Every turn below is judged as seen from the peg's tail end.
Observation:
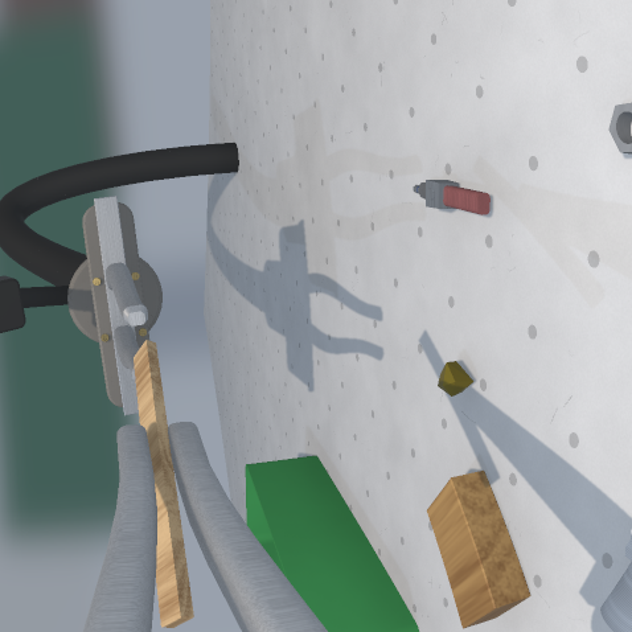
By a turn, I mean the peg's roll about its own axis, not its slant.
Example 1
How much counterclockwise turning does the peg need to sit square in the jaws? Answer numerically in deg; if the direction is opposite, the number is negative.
+26.4
